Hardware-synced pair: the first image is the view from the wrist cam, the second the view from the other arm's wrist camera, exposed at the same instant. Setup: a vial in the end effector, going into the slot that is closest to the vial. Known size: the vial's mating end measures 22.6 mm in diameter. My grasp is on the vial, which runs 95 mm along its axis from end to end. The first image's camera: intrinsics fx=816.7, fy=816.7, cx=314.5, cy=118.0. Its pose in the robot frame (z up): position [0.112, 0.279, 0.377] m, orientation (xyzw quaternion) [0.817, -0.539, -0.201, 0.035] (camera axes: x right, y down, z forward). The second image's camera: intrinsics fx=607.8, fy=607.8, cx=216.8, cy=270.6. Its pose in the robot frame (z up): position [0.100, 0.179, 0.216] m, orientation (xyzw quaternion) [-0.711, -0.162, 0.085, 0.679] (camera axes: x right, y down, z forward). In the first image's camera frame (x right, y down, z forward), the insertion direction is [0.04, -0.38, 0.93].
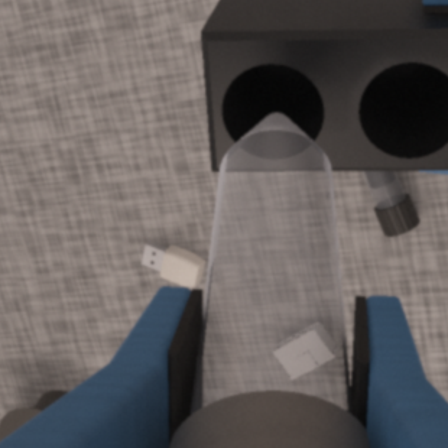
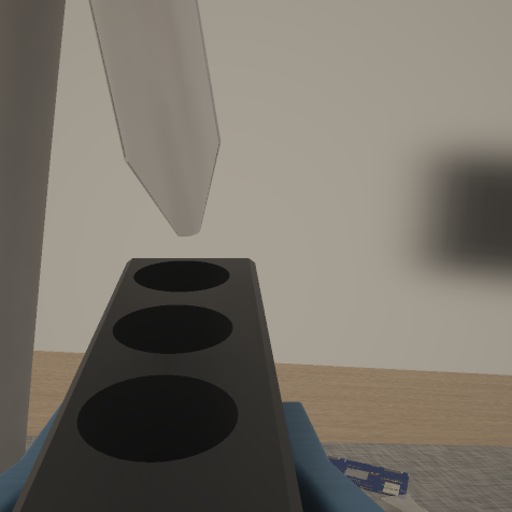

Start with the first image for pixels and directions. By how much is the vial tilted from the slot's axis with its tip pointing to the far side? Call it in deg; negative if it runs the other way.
-8
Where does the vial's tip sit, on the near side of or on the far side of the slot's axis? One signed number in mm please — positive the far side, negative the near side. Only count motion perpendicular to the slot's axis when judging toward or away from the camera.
-2
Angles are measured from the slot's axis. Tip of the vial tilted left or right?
Left
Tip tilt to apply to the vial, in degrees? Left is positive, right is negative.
-6°
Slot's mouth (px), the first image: (272, 112)
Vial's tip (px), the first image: (276, 123)
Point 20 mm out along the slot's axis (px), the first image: (265, 147)
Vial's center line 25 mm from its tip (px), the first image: (275, 192)
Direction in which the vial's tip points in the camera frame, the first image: [-0.03, -0.52, 0.85]
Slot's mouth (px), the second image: (181, 275)
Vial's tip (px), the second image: (188, 232)
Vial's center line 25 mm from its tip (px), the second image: (168, 129)
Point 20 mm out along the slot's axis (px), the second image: (180, 196)
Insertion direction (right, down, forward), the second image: [0.00, 0.95, 0.32]
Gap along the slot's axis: 12 mm
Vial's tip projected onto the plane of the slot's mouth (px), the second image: (189, 277)
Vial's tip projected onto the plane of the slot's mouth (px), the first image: (280, 104)
